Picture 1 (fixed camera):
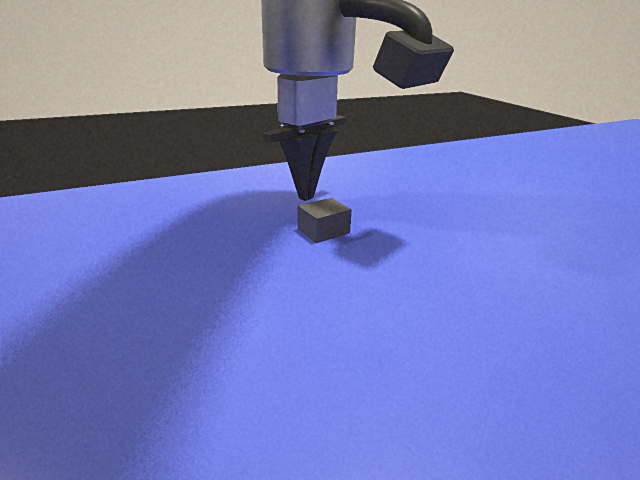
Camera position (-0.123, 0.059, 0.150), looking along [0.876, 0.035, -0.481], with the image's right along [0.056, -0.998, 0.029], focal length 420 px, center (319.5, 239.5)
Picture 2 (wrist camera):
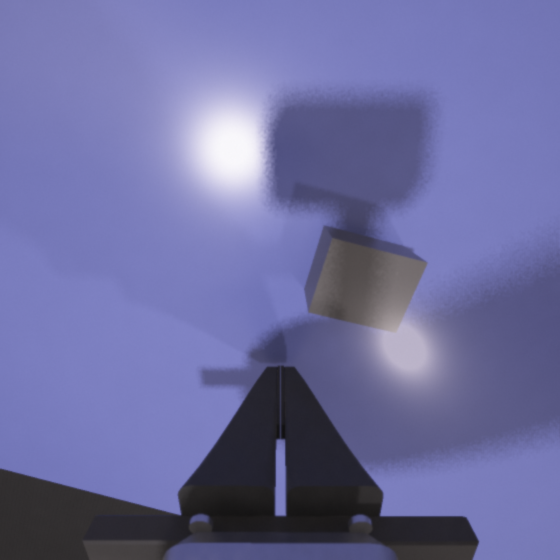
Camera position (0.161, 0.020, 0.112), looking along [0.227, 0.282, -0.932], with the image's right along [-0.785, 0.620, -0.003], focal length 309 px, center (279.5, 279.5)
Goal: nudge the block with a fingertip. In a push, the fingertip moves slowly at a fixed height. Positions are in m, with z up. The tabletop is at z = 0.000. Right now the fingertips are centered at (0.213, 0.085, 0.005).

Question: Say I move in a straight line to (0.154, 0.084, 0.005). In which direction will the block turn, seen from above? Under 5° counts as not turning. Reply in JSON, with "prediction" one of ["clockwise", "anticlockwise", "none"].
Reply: {"prediction": "anticlockwise"}

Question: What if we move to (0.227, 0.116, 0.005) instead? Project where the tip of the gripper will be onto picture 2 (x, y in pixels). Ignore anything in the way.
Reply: (297, 432)

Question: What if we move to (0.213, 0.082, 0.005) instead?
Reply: (275, 366)
